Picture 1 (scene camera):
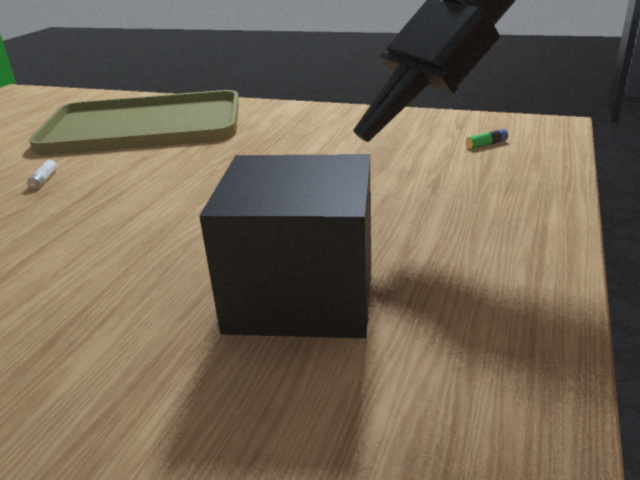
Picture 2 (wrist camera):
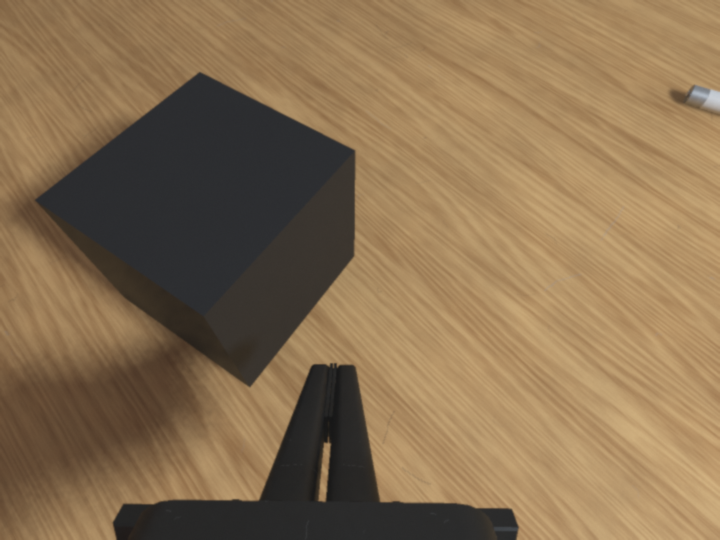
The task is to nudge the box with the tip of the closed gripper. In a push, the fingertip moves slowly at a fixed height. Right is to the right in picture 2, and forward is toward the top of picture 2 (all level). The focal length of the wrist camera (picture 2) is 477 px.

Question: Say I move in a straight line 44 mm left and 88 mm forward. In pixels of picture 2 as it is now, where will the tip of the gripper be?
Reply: (242, 186)

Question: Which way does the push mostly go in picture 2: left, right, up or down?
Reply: up

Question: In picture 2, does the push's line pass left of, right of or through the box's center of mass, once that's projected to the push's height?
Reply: Right of it

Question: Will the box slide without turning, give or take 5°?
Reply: No.

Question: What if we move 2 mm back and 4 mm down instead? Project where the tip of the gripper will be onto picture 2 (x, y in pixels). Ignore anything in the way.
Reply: (333, 384)

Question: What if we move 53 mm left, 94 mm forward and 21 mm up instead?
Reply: (213, 143)

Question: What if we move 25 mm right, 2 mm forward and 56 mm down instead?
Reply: (390, 407)

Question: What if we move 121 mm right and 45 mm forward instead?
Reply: (628, 269)
